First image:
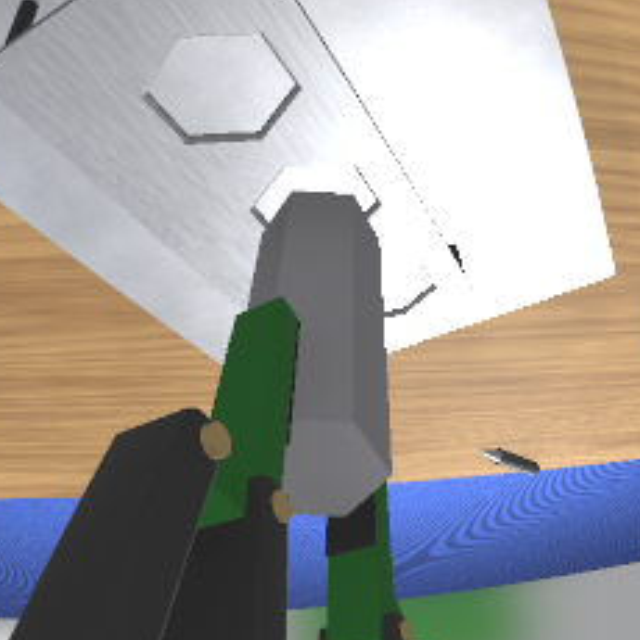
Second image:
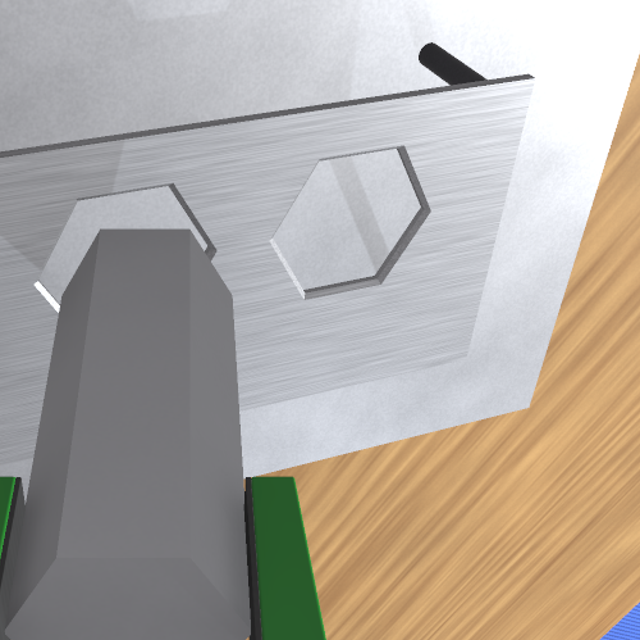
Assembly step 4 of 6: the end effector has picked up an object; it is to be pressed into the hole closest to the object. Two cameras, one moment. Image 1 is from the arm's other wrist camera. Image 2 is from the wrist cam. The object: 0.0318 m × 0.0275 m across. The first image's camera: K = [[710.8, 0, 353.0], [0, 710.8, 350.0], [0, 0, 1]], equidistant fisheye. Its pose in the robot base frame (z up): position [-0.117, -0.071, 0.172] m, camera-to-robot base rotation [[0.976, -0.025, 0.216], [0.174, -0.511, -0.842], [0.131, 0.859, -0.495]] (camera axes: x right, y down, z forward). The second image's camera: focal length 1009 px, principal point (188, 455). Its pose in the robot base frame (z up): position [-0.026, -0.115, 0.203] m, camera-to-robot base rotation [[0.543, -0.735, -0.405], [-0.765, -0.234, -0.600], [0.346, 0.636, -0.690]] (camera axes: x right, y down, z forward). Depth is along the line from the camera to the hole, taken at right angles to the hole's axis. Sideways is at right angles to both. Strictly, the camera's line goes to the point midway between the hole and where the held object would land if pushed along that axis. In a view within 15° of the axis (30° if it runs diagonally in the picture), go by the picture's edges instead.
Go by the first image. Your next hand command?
Swing the object's rear end 6° right and 19° away from the camera, pivoting on its leading end. Then guide it straight in.
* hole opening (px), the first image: (316, 207)
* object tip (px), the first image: (320, 237)
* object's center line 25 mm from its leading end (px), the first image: (316, 292)
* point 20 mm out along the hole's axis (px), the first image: (324, 264)
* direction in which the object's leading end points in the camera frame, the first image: [0.00, -0.66, 0.75]
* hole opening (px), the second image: (127, 267)
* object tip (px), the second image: (147, 295)
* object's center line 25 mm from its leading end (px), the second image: (142, 376)
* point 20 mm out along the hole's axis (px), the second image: (161, 323)
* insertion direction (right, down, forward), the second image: [-0.35, -0.64, 0.69]
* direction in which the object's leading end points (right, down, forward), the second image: [0.00, -0.66, 0.75]
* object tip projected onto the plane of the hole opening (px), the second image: (130, 267)
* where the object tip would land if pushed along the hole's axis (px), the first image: (316, 208)
